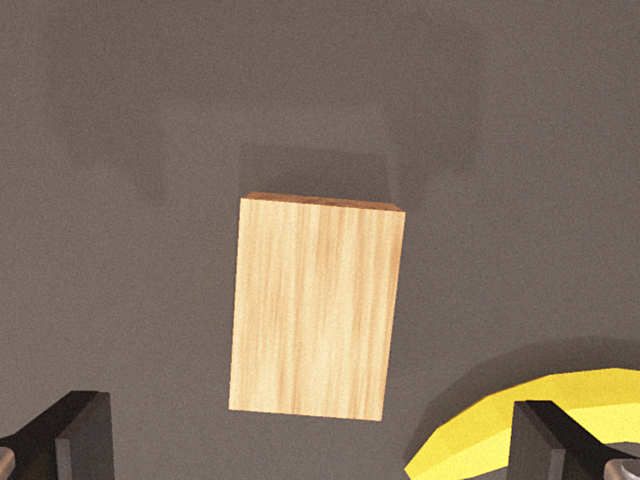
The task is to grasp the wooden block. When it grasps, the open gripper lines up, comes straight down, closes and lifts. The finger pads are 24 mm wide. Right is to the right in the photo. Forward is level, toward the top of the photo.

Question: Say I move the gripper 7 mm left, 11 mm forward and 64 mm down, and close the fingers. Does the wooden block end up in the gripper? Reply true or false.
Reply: true

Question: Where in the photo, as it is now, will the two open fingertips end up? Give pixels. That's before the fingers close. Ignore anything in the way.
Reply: (172, 295) and (410, 300)

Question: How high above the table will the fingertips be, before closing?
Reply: 15 mm
